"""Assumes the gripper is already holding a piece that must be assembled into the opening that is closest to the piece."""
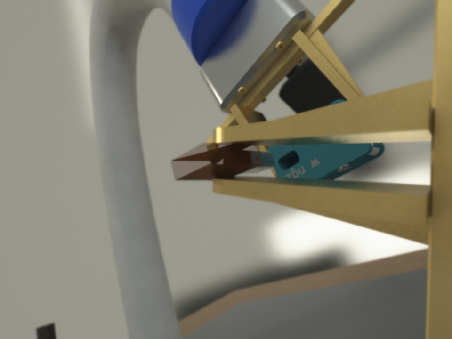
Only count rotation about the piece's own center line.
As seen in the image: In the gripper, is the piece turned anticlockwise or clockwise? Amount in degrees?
anticlockwise, 20 deg

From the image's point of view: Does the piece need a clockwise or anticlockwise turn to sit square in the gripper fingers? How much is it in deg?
clockwise, 20 deg

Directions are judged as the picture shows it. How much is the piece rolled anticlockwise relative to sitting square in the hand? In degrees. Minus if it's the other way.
20
